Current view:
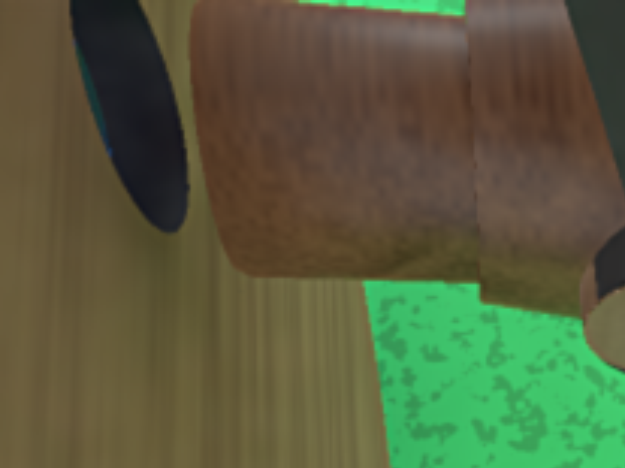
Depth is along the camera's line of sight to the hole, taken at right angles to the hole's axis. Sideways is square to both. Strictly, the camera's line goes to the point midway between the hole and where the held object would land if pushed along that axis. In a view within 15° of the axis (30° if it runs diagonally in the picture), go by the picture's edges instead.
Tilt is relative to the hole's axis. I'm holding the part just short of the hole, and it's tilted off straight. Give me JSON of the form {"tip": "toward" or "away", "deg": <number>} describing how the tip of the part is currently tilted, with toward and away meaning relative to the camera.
{"tip": "toward", "deg": 6}
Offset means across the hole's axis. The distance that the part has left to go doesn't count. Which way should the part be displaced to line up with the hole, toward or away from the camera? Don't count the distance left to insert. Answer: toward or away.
away
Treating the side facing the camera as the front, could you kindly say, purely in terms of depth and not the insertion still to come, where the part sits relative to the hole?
In front of it
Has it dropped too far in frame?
Yes
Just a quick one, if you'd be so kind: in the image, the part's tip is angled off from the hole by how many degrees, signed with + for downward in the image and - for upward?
-6°
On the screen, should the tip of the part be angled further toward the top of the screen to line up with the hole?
No
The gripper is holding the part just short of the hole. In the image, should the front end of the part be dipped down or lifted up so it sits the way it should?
down
